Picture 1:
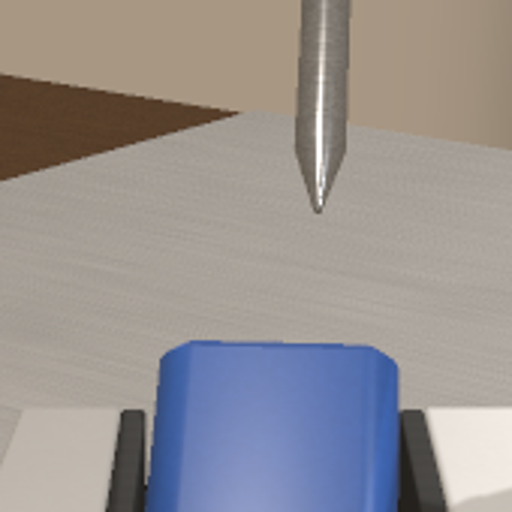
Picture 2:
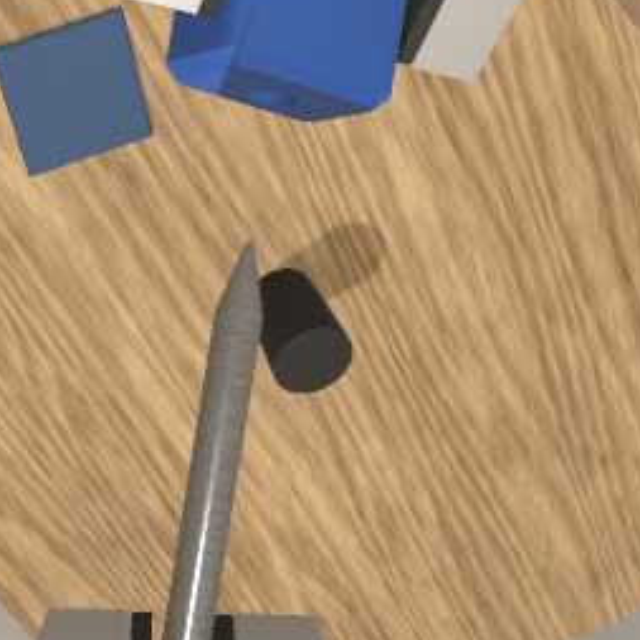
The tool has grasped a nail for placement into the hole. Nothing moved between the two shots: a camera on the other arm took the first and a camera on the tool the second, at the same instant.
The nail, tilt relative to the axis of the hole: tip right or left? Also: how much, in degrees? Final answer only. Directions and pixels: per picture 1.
0°
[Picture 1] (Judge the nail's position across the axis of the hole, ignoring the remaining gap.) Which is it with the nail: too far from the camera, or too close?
Too close to the camera, 5.6 mm.
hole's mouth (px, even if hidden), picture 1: (277, 389)
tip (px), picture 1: (317, 211)
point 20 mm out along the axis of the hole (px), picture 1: (286, 217)
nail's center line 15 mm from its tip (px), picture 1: (322, 92)
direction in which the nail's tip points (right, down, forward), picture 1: [-0.06, 0.79, -0.61]
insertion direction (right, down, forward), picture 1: [-0.06, 0.79, -0.61]
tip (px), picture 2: (250, 241)
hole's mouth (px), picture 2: (272, 98)
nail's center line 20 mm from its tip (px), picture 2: (220, 430)
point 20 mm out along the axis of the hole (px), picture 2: (242, 279)
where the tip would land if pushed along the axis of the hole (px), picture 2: (275, 84)
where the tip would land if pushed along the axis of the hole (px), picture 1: (311, 357)
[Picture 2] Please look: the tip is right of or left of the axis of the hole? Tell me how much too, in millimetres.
0.2 mm right
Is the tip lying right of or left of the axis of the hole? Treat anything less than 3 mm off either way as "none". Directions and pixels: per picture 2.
none
